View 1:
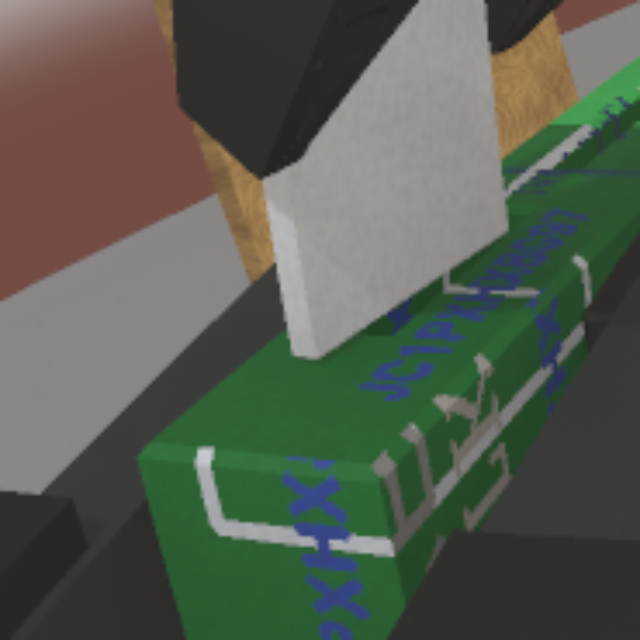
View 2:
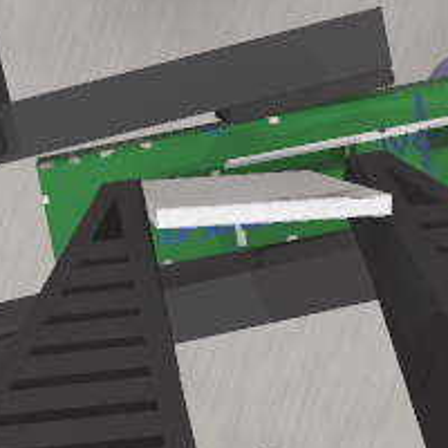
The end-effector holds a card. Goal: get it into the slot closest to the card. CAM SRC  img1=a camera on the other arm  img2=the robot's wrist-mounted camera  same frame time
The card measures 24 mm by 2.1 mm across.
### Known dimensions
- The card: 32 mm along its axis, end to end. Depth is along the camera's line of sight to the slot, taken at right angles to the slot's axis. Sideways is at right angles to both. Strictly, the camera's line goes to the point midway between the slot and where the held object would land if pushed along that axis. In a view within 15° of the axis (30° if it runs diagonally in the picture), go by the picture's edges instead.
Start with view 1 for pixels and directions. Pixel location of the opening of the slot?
(447, 262)

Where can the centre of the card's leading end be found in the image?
(408, 290)

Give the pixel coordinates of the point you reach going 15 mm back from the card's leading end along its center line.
(379, 76)

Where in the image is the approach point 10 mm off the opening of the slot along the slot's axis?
(430, 128)

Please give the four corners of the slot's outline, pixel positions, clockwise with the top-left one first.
(350, 329), (498, 205), (531, 206), (388, 331)

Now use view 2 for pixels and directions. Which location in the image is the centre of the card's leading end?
(219, 183)

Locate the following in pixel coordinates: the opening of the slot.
(266, 172)

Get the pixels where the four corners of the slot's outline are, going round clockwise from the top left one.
(174, 179), (356, 143), (359, 165), (178, 200)

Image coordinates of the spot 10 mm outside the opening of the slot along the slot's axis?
(284, 178)

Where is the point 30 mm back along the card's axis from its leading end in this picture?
(270, 209)

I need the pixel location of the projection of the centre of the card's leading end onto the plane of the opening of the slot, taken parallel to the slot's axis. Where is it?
(218, 183)

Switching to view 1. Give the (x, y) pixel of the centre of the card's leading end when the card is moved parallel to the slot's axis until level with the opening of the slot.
(409, 297)

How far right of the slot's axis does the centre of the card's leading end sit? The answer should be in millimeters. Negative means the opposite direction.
-3.1

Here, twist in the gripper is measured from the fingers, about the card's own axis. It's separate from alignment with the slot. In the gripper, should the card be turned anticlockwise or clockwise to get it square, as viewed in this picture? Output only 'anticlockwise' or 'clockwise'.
anticlockwise

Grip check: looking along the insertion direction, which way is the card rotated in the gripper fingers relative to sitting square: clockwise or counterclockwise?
Clockwise

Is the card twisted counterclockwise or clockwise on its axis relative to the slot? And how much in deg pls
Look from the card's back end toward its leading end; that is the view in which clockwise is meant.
Clockwise, 8 deg

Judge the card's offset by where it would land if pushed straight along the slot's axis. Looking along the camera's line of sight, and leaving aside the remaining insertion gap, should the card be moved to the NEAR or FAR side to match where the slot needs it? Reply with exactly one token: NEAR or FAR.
FAR

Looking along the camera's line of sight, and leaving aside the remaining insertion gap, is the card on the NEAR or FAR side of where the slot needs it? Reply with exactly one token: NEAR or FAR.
NEAR

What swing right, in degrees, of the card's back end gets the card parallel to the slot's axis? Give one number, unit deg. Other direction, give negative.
0

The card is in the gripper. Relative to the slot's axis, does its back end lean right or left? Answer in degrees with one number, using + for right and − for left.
0

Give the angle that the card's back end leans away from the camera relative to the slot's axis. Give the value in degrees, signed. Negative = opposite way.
0

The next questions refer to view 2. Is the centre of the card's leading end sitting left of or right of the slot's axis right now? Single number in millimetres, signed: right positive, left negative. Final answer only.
-6.5

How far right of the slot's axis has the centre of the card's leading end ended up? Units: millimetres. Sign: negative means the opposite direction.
-6.5

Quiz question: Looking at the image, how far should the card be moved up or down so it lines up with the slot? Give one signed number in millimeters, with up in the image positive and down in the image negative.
+1.5 mm

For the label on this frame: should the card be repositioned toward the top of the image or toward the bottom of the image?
Top
